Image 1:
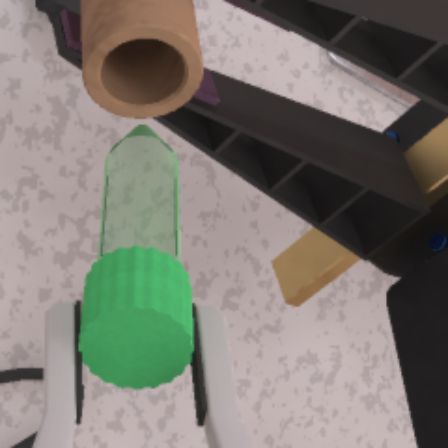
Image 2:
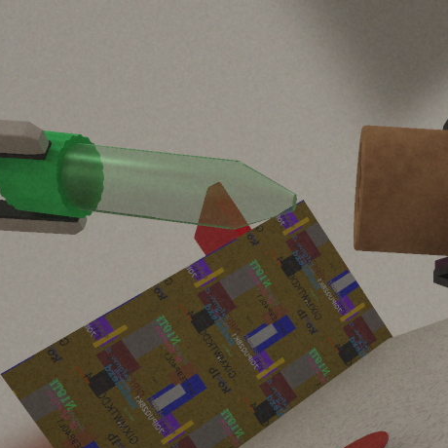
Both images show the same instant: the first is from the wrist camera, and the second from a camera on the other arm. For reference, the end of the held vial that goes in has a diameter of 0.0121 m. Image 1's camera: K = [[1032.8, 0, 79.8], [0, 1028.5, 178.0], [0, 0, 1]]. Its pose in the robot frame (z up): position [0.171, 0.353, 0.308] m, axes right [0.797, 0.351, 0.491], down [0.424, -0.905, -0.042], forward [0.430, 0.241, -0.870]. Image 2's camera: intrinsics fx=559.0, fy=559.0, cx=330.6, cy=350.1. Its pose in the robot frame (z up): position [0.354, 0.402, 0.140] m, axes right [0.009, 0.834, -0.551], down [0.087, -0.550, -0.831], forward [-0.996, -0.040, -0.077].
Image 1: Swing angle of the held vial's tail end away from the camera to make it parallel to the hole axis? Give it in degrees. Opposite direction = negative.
10

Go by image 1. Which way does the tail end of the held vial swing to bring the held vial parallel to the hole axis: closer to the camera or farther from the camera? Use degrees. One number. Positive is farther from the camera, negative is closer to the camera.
10

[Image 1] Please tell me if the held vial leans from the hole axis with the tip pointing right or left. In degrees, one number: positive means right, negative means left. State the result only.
3

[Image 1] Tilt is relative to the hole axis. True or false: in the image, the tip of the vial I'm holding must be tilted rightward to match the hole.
False

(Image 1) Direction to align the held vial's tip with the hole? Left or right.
Right

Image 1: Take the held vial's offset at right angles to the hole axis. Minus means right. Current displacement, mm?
1 mm

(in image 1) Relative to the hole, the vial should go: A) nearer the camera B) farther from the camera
A

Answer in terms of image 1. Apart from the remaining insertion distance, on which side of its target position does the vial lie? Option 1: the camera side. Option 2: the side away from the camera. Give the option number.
2
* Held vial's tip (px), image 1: (142, 131)
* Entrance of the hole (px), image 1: (142, 74)
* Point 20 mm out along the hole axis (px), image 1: (149, 150)
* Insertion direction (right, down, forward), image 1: [-0.01, -0.70, 0.71]
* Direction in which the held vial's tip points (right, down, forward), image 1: [0.07, -0.57, 0.82]
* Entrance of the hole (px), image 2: (357, 189)
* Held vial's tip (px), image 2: (294, 202)
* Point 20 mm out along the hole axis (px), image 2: (247, 182)
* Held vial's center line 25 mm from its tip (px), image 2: (162, 186)
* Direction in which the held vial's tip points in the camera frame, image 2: [0.98, 0.15, -0.14]
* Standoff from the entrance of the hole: 11 mm
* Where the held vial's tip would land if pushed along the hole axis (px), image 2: (357, 206)
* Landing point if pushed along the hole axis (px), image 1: (139, 90)

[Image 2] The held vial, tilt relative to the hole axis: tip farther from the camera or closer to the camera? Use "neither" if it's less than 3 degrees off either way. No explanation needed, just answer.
Closer

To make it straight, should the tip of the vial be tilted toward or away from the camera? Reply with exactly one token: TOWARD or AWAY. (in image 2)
AWAY
